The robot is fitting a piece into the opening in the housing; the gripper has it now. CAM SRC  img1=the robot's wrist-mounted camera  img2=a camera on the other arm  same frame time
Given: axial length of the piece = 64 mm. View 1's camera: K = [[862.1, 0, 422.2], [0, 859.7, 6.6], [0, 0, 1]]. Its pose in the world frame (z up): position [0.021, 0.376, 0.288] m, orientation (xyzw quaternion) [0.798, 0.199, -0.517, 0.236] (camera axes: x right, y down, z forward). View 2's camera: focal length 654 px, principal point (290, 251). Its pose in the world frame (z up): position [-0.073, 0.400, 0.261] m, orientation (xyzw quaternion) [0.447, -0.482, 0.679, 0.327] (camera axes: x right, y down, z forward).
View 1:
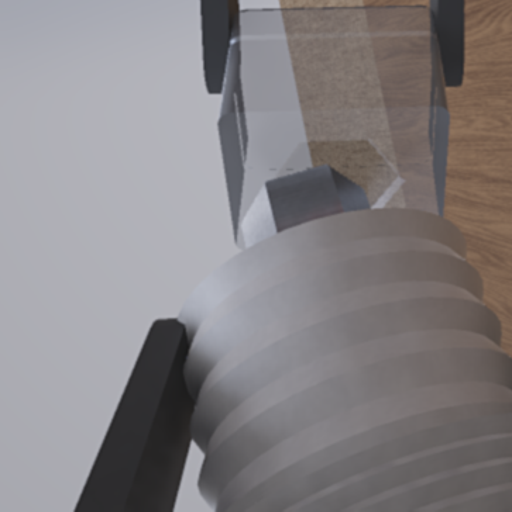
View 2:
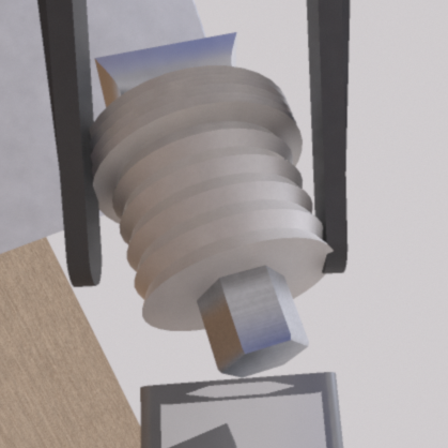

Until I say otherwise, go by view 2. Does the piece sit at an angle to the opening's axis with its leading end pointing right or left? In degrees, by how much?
Right, 14°
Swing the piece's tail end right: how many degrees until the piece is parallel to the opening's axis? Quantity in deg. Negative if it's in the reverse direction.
14
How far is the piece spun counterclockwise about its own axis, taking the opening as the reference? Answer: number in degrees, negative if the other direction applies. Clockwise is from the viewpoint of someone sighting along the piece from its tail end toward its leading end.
4
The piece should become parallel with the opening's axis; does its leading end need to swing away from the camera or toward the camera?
Away
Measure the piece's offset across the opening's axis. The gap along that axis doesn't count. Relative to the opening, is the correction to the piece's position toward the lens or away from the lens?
Away from the lens
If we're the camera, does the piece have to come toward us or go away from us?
away from us
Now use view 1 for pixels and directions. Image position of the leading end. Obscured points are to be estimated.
(302, 202)
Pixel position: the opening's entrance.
(337, 183)
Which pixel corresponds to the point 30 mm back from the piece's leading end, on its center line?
(363, 421)
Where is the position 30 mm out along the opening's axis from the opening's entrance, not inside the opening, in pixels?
(338, 383)
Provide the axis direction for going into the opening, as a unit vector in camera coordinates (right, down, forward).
[-0.08, -0.59, 0.81]
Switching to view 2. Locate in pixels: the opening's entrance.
(240, 389)
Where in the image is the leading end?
(265, 359)
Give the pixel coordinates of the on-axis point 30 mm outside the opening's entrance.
(231, 228)
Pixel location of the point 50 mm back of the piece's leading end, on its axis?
(188, 135)
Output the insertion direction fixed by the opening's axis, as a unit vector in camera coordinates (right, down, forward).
[0.08, 0.94, -0.32]
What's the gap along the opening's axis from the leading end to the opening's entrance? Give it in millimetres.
5 mm
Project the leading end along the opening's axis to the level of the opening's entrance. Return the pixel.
(267, 386)
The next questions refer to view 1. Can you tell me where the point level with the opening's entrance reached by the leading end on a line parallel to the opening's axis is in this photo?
(303, 176)
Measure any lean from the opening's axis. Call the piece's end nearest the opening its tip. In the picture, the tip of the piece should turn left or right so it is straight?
right
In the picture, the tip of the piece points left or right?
left
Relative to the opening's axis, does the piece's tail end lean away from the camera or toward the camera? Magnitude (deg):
Away, 6°
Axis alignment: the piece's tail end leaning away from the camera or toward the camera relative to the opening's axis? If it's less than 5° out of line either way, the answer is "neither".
Away
